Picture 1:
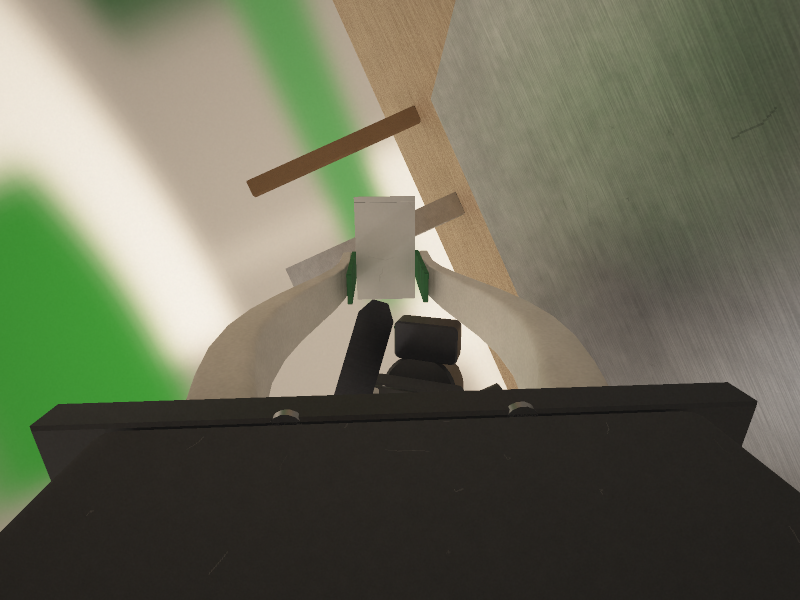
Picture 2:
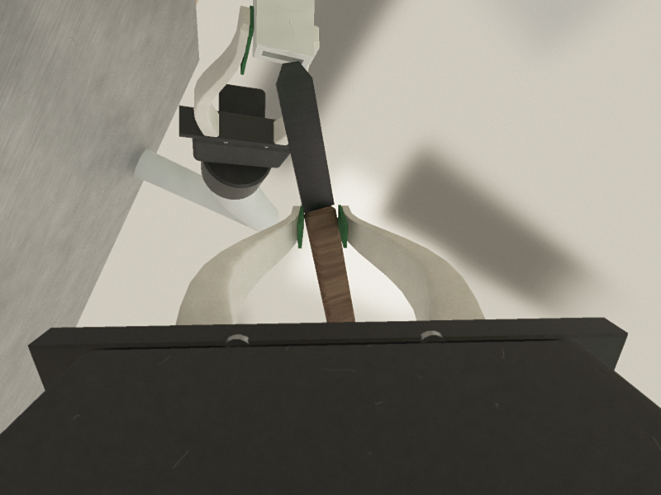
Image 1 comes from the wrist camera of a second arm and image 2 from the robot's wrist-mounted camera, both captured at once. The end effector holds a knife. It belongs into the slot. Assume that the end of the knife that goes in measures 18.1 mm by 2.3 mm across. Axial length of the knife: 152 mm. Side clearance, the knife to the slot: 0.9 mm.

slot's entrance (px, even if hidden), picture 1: (386, 296)
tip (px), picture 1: (380, 301)
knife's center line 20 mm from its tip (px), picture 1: (369, 340)
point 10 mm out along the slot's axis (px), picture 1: (386, 315)
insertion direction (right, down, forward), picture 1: [-0.02, -0.97, -0.24]
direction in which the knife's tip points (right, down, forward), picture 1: [0.28, -0.96, 0.04]
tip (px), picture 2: (290, 62)
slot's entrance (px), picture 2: (283, 57)
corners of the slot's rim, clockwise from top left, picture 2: (263, 50), (304, 60), (301, 64), (261, 55)
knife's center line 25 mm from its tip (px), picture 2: (301, 118)
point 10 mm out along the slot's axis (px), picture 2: (282, 78)
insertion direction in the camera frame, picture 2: [0.01, -1.00, -0.01]
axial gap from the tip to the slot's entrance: 3.4 mm
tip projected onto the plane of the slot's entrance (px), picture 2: (290, 55)
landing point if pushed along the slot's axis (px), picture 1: (380, 294)
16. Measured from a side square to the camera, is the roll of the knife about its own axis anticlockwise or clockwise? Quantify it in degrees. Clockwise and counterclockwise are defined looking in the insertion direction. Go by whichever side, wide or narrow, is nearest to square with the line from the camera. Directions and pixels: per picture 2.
clockwise, 15°
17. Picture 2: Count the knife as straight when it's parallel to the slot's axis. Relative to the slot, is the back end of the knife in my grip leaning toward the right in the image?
Yes
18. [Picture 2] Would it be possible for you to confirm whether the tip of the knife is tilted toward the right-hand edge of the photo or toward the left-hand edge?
It is tilted toward the left-hand edge.
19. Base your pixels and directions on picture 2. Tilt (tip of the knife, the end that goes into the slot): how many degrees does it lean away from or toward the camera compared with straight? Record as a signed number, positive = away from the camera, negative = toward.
-19°
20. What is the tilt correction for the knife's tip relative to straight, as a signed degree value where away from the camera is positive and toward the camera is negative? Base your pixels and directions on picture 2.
+19°
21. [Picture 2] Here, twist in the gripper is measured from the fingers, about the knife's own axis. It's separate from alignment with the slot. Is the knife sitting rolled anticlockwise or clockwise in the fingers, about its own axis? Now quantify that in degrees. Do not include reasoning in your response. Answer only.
clockwise, 17°
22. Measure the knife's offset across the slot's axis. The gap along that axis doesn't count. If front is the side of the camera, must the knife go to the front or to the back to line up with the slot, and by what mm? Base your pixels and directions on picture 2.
To the back, 2.8 mm.
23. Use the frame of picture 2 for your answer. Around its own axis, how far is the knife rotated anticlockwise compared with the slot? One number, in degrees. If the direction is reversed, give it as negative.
5
